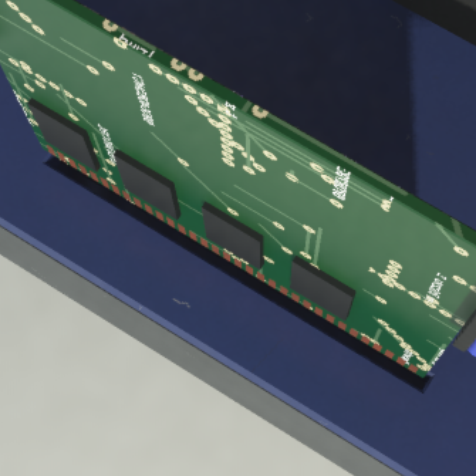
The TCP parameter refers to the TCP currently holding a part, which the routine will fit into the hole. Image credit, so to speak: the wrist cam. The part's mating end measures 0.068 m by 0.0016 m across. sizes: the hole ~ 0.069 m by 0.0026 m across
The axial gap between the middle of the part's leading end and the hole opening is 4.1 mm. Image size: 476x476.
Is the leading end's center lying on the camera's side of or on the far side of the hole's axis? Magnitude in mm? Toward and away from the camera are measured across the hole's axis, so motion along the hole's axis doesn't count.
0 mm
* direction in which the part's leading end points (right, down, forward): [0.01, 0.29, 0.96]
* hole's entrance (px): x=232, y=265
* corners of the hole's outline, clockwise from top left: x=56, y=149, x=428, y=374, x=420, y=388, x=47, y=162
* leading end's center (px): x=230, y=255
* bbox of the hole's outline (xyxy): [47, 149, 428, 388]
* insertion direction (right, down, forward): [0.00, 0.29, 0.96]
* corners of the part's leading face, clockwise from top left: x=55, y=145, x=420, y=364, x=415, y=373, x=49, y=153
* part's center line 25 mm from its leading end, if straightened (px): x=225, y=202

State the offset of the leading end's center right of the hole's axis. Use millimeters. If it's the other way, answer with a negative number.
0
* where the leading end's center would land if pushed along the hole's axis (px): x=230, y=263
